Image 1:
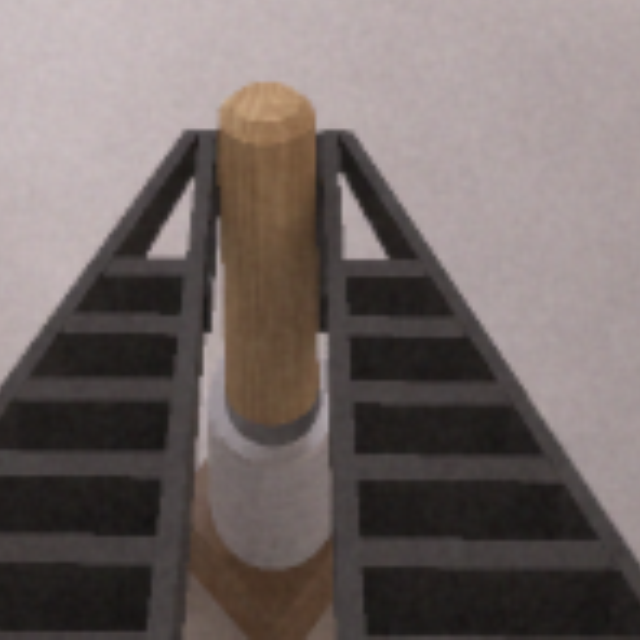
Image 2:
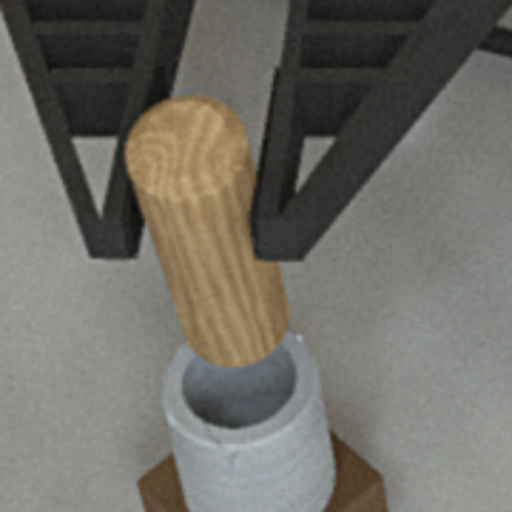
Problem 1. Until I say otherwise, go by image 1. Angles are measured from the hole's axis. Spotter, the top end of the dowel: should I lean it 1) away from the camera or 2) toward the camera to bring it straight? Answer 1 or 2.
2
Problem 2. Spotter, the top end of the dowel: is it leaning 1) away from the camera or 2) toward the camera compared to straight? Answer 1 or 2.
1
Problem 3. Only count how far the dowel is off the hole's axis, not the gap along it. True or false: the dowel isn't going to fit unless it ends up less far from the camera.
False
